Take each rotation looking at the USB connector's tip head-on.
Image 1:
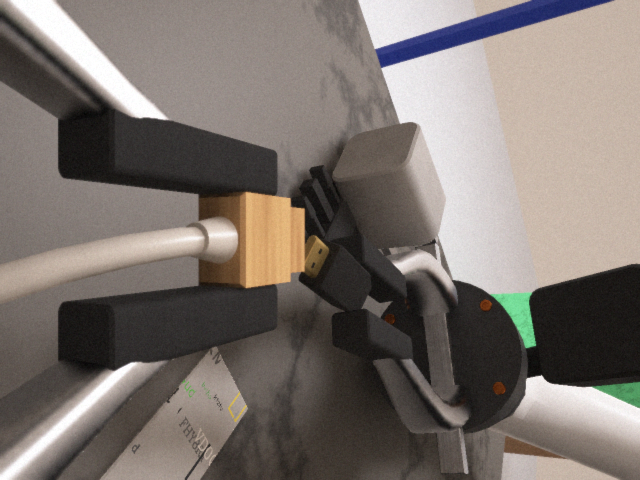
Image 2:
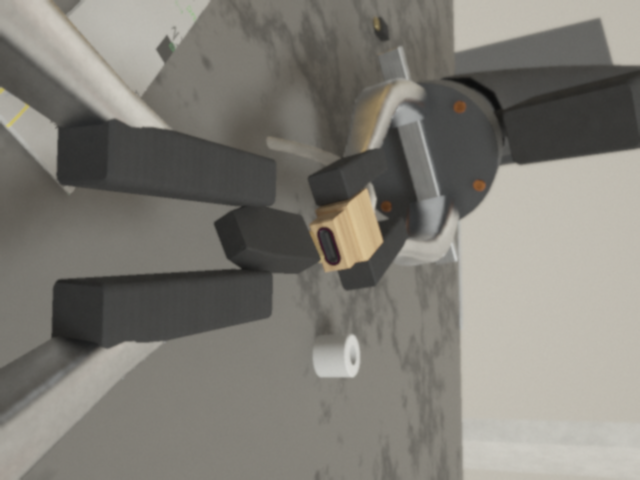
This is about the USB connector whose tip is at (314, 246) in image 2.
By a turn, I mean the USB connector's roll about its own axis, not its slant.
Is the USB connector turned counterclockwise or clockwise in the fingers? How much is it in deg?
30° clockwise
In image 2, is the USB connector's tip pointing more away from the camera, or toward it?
away
